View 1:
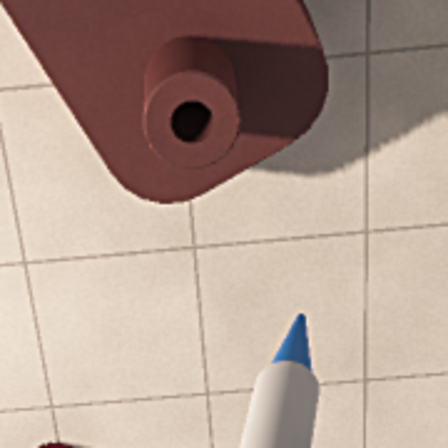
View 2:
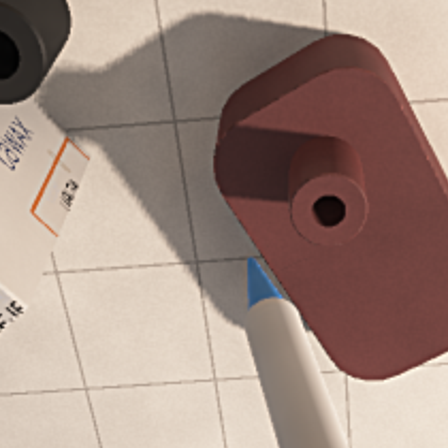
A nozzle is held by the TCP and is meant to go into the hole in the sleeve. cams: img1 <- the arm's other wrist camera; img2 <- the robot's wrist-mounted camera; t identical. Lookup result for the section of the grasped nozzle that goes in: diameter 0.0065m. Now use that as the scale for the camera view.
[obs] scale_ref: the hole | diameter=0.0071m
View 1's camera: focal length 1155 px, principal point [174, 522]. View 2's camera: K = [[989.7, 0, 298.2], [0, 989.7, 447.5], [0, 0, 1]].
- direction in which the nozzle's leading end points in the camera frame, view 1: [0.18, -0.60, 0.78]
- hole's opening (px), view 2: [328, 211]
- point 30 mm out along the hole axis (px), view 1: [196, 193]
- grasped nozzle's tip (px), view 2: [251, 260]
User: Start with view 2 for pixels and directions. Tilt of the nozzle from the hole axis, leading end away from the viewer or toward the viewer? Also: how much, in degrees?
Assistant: 0.5 degrees toward
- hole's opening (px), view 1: [191, 122]
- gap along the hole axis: 45.3 mm
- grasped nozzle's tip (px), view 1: [301, 317]
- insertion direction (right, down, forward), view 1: [-0.01, -0.61, 0.79]
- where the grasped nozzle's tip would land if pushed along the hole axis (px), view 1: [275, 191]
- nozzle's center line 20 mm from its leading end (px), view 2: [272, 324]
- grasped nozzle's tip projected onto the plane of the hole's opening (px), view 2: [257, 154]
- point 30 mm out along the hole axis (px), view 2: [334, 281]
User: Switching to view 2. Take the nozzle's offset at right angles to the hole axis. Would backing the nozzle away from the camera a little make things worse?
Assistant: No
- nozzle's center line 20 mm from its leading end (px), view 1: [286, 391]
